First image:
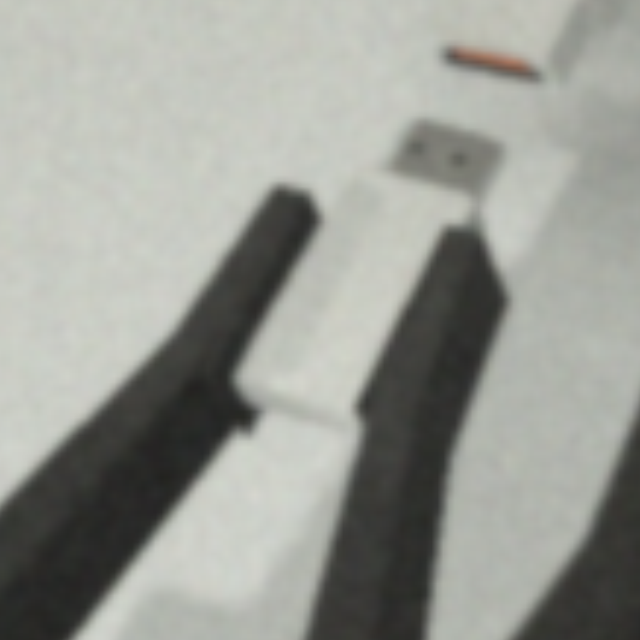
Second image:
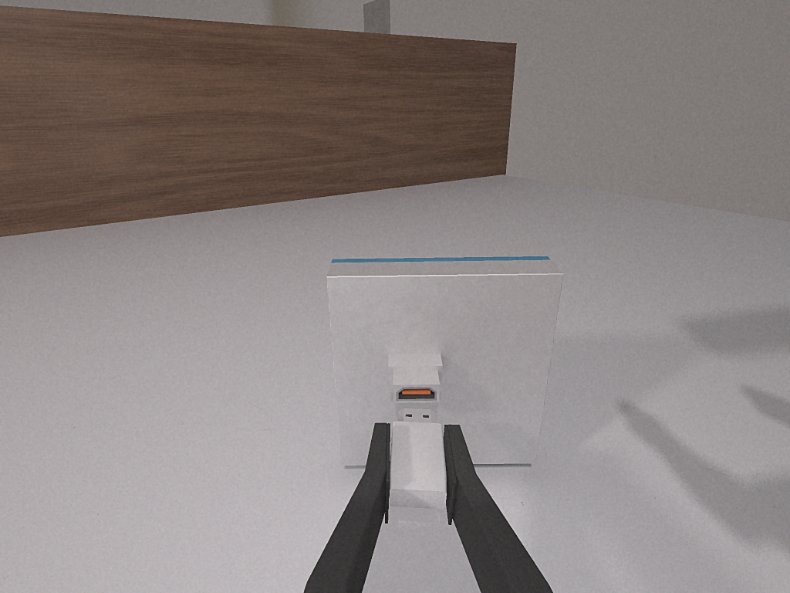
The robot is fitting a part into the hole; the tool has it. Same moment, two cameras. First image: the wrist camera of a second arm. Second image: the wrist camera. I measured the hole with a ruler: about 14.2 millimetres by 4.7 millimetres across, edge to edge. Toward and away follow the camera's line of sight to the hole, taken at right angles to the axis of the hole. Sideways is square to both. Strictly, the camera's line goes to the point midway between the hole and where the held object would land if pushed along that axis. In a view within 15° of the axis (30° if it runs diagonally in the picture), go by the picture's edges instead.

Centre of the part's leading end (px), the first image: [457, 134]
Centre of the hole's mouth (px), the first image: [491, 63]
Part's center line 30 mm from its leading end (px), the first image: [339, 344]
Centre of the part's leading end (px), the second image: [416, 413]
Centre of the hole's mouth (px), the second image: [416, 393]
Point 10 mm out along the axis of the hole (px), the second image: [417, 410]
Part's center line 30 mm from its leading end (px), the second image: [417, 476]
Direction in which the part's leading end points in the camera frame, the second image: [0.04, -0.41, 0.91]
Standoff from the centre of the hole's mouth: 0.0103 m
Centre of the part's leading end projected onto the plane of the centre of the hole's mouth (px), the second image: [415, 396]
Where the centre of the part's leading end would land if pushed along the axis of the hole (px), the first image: [491, 68]
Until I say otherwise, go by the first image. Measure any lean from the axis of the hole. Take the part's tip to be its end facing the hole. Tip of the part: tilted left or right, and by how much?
Right by 2°
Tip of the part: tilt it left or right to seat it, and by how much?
Left by 2°
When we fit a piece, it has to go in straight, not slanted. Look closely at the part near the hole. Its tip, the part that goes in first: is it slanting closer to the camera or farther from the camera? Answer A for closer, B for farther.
A
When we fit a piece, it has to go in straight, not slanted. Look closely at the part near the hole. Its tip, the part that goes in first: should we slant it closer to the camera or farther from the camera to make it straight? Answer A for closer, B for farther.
B
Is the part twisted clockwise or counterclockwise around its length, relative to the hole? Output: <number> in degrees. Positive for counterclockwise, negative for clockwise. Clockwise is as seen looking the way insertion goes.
-3
